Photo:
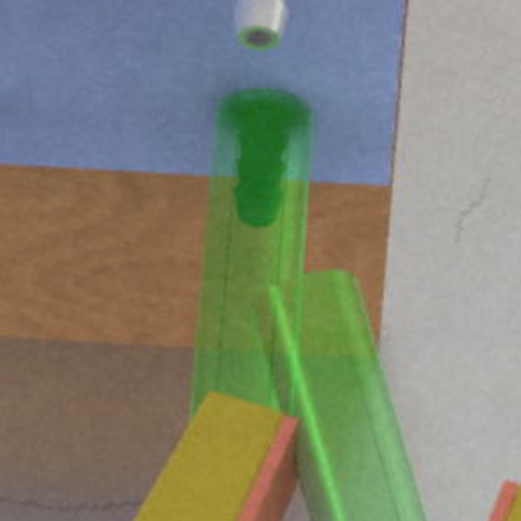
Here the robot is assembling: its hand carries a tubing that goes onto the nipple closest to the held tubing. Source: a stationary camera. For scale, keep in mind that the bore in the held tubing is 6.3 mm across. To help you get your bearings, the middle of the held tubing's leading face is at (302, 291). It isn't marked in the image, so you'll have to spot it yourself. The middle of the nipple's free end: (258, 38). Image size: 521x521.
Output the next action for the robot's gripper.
Tilt the tubing's back end 19 deg left and 10 deg towards the camera, pivoting on its leading end. Move the tubing 6.7 mm left and 10.6 mm towards the camera. Then push it straight on.
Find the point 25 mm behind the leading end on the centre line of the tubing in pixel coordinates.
(365, 509)
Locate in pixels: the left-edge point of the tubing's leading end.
(249, 304)
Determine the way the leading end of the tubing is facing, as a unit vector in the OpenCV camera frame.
[-0.25, -0.92, 0.30]
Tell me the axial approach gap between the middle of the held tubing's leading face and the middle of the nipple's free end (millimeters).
24.9 mm
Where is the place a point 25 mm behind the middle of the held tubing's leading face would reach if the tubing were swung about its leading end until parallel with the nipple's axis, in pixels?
(288, 501)
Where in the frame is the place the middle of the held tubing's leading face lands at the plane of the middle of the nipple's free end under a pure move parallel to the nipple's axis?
(315, 97)
